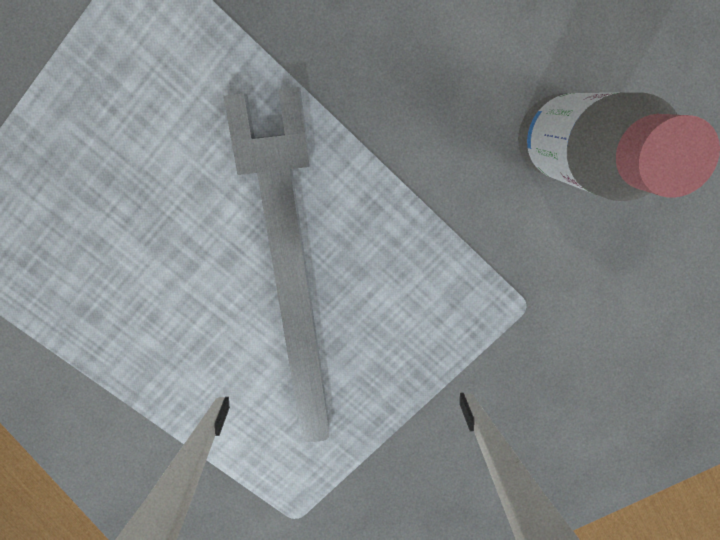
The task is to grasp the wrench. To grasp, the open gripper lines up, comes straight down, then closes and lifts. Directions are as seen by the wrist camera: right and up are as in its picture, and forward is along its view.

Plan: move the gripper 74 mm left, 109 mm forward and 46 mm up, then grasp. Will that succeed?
No.

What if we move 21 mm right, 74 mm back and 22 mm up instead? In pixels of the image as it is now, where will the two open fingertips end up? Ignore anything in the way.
(244, 384) and (622, 378)

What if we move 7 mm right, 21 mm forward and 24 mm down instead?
(260, 448) and (466, 444)
